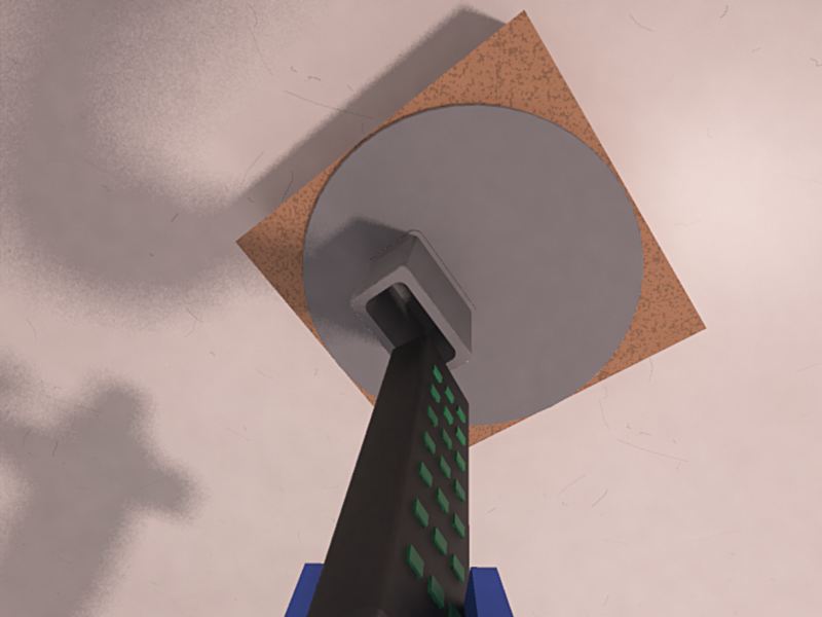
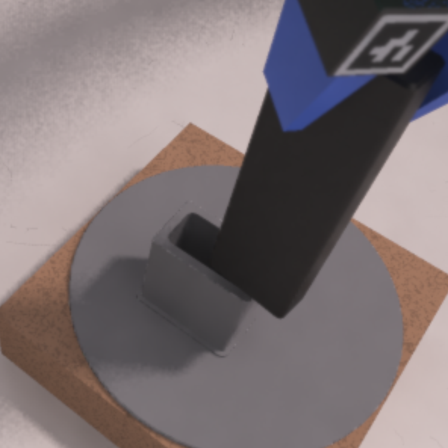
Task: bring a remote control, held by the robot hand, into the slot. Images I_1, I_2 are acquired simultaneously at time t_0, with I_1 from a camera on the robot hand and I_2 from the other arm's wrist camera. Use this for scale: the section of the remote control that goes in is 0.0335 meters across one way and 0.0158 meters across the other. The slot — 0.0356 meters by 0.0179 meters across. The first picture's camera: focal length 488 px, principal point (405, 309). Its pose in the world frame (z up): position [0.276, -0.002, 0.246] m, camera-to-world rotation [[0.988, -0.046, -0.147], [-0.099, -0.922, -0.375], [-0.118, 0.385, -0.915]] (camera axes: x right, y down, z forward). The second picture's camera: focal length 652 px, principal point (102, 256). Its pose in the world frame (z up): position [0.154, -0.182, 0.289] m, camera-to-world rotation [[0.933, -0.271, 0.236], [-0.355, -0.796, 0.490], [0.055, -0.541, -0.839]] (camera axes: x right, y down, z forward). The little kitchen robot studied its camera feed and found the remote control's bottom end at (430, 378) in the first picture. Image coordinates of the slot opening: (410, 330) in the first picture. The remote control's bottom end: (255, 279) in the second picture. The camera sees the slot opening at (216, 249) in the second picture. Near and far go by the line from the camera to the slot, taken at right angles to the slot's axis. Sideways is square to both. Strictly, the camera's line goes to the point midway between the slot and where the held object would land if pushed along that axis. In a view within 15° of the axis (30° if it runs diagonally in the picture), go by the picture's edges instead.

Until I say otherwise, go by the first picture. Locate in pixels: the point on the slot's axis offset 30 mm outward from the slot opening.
(400, 372)
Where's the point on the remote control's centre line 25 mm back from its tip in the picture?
(425, 417)
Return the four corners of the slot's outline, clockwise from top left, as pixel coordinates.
(361, 304), (401, 278), (459, 355), (419, 378)
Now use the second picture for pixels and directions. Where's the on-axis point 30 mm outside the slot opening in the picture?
(234, 200)
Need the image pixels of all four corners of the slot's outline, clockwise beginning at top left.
(191, 209), (269, 260), (244, 291), (164, 238)
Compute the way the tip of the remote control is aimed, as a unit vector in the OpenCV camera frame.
[-0.05, 0.56, 0.83]
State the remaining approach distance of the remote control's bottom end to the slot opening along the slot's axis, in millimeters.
3.1 mm
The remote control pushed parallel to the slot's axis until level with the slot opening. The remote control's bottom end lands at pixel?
(253, 283)
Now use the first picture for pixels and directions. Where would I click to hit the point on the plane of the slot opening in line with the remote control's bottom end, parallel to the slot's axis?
(431, 373)
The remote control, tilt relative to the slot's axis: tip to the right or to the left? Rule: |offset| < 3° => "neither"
neither
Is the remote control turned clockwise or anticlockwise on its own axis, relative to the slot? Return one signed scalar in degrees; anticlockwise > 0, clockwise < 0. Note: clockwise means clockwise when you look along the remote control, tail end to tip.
-7
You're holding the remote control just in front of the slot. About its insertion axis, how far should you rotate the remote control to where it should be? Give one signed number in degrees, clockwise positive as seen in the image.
-7°
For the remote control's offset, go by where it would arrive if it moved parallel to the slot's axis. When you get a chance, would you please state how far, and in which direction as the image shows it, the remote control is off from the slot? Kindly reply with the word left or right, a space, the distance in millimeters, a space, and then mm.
right 10.2 mm
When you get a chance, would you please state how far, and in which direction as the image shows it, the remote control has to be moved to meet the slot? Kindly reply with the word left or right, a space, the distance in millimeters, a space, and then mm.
left 10.2 mm
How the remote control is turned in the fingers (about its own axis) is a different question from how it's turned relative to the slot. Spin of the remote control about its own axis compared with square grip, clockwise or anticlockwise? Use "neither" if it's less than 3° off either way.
anticlockwise
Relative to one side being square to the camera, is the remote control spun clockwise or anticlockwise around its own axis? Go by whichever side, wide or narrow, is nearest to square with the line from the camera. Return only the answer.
anticlockwise
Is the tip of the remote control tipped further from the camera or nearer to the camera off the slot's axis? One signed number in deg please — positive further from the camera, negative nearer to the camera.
1
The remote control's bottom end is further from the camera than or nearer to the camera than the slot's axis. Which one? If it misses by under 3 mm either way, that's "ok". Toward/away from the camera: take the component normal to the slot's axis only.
further
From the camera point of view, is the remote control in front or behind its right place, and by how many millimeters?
Behind, 15.9 mm
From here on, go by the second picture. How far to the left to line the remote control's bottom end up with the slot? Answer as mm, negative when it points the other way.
17.1
